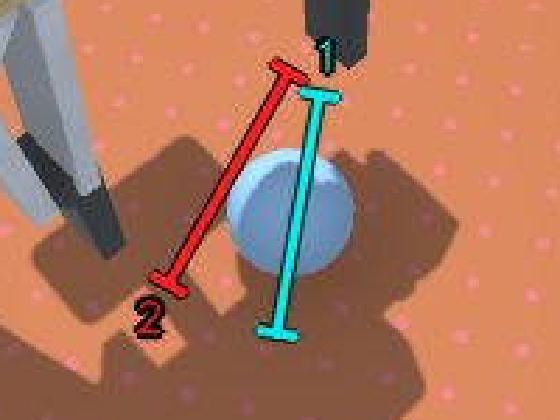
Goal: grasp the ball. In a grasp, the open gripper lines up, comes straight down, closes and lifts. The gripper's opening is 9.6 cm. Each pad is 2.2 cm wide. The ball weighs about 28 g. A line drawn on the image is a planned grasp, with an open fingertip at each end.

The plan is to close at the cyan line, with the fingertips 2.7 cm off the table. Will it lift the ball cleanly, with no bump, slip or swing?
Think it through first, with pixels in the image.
Open fingertips: [276, 333] and [319, 94]
Way in: clear.
The fingers overlap it by 1.8 cm from their tips.
Width at the pads: 4.3 cm
Once gripped, the pads press on it about 10° from head-on.
Weight: about 28 g
Center of mass: [290, 212], 0.3 cm horizontally from the middle of where it's gripped
The pads can hold that.
Answer: Yes
